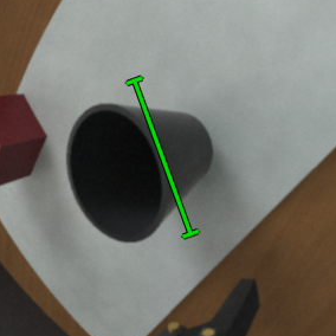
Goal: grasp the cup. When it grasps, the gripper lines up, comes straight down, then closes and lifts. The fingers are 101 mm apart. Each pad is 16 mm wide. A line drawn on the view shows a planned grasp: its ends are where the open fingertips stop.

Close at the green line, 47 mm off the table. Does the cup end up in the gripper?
Yes.
